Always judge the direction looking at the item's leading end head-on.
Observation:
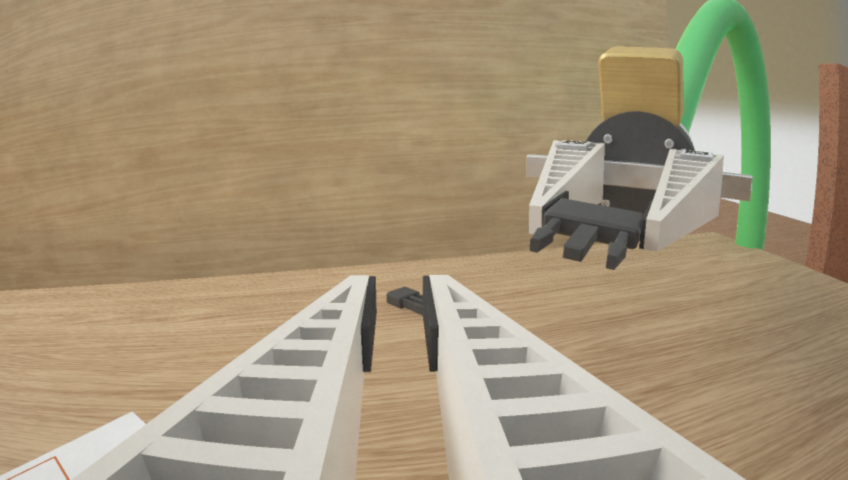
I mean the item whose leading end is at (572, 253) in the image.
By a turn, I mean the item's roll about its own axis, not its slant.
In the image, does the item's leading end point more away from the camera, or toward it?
toward
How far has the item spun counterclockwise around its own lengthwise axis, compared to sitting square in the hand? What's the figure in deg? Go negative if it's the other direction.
-4
